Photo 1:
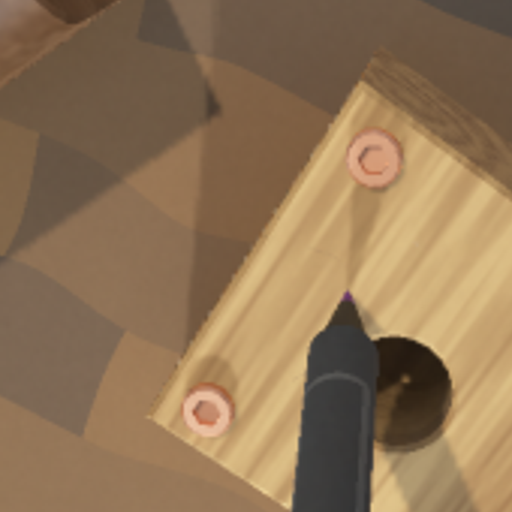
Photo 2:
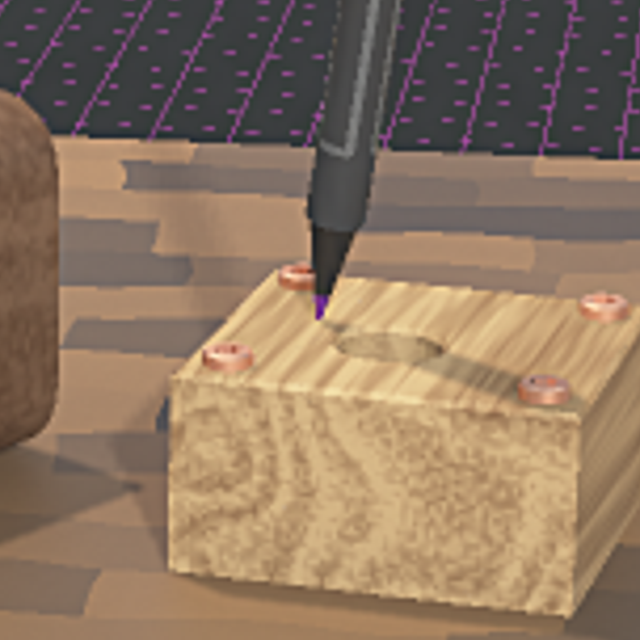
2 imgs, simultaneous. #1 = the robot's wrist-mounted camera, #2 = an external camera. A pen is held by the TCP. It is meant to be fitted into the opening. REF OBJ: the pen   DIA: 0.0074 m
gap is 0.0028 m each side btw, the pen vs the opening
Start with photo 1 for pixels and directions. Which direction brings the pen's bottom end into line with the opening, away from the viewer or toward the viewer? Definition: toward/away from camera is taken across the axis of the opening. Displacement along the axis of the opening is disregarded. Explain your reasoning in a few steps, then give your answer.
Photo 1: leading end at (347, 294), opening at (395, 393)
Photo 2: leading end at (318, 318), opening at (390, 343)
Let g be the gap along the axis, d the offset away from photo 1's camera, and s the offset to the right in photo 1
s ≈ -8.3 mm
In photo 1 it looks -9.3 mm out along the axis: 0.33 g + 0.94 d + 0.06 s = -9.3
In photo 2 it looks 2.9 mm out along the axis: 0.95 g - 0.3 d + 0.02 s = 2.9
Solving: g = 0.2 mm, d = -9.4 mm
Answer: Away

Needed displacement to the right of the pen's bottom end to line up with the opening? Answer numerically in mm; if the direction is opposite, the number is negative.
+8.3

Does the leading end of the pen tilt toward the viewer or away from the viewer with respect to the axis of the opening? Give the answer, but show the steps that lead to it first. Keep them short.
If it were straight, the pen would be seen about 17° from end-on
It's seen about 27° from end-on
Its rear end leans 27 - 17 = 10° away from the viewer, so its leading end points toward the viewer
Answer: Toward
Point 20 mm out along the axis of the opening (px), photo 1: (380, 455)
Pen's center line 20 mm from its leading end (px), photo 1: (340, 385)
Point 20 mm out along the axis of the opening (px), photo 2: (395, 184)
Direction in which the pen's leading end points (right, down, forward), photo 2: [-0.15, 0.85, 0.51]
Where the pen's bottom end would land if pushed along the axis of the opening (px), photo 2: (318, 320)
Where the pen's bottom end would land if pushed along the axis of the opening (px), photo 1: (348, 293)
